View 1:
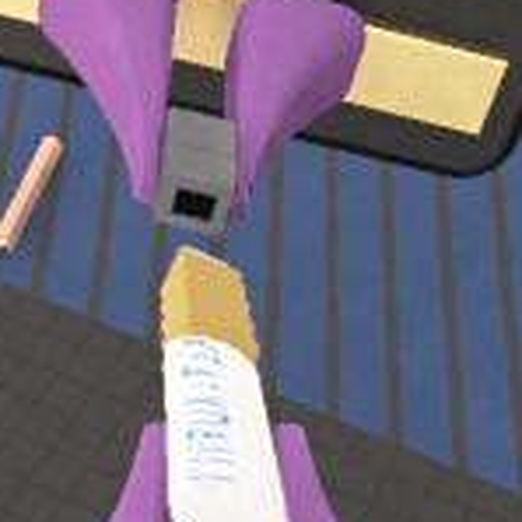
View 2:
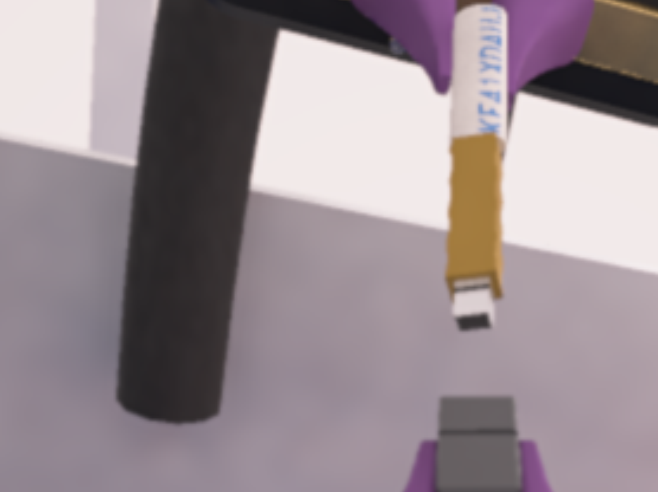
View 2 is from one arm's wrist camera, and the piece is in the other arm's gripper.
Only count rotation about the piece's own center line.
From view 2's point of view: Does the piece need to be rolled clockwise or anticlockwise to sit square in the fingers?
Clockwise

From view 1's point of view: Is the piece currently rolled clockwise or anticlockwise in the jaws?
Clockwise

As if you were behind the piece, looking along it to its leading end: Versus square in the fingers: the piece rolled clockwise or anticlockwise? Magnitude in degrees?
Clockwise, 25 deg

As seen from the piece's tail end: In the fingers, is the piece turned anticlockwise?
No
